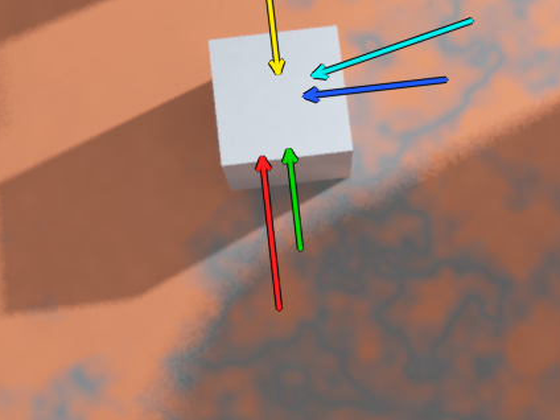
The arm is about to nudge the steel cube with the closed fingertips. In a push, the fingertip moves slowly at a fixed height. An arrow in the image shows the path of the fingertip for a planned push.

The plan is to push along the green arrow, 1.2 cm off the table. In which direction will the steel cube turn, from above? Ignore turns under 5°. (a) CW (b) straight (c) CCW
b
